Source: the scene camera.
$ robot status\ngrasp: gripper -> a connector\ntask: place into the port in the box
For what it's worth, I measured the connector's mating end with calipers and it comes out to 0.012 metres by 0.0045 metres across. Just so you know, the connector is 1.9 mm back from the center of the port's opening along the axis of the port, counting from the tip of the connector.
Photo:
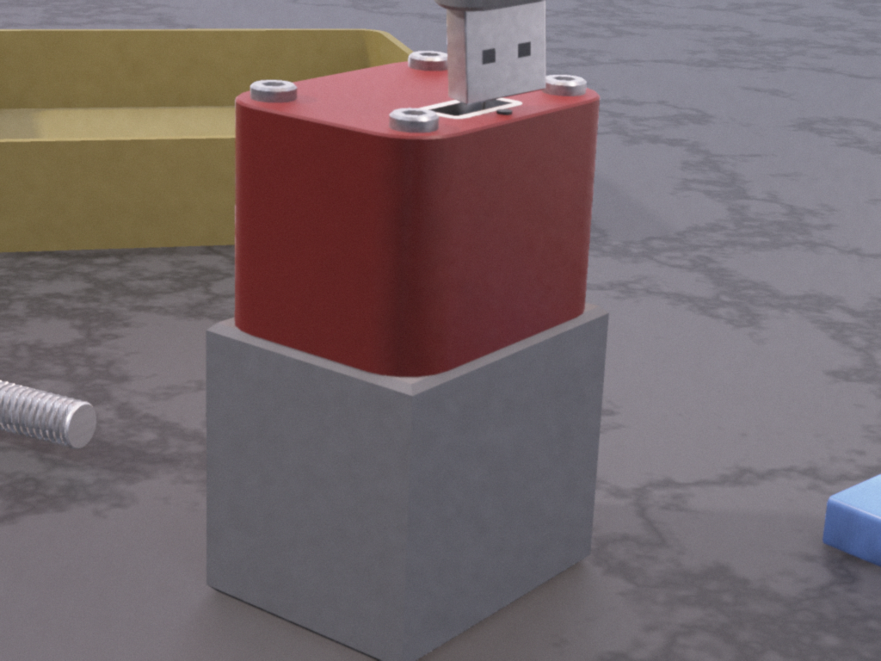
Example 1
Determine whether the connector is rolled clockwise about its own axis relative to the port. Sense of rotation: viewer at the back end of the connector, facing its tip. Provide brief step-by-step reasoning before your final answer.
Across its tip, its midline runs from (456, 101) to (536, 85)
Matched to the port, that would run from (468, 105) to (524, 82)
So it's rolled about 21° clockwise
Answer: yes

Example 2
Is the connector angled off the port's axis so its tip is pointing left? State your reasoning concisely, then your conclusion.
Tip at (497, 93)
10 mm back along its center line: (496, 15)
If it were straight, that would be at (501, 13)
The difference has a component of 5.2 px left
At about 8.07 px/mm, that's 5.2 / 8.07 = 0.6 mm
Its back end leans asin(0.6 / 10) = 3° that way, so its tip points right
Answer: no

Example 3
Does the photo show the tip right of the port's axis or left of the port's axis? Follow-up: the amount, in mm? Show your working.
Tip at (497, 93), port at (470, 106)
Gap along the axis ≈ 1.9 mm
Pushed straight in, it lands at (496, 108)
Its miss has a component of 26.3 px right
Scale that way ≈ 7.92 px/mm
Offset = 26.3 / 7.92 = 3.3 mm
Answer: right, 3.3 mm

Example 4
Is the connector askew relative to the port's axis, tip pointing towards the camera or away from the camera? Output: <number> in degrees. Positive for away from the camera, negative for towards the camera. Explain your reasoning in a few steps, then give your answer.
Tip at (497, 93)
10 mm back along its center line: (496, 15)
If it were straight, that would be at (501, 13)
The difference has a component of 1.1 px towards the camera
At about 1.26 px/mm, that's 1.1 / 1.26 = 0.9 mm
Its back end leans asin(0.9 / 10) = 5° that way, so its tip points away from the camera
Answer: 5
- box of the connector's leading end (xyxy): [447, 81, 546, 105]
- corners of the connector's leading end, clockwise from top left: (447, 97), (527, 81), (546, 89), (466, 105)
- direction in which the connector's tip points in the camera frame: [0.03, 0.92, 0.40]
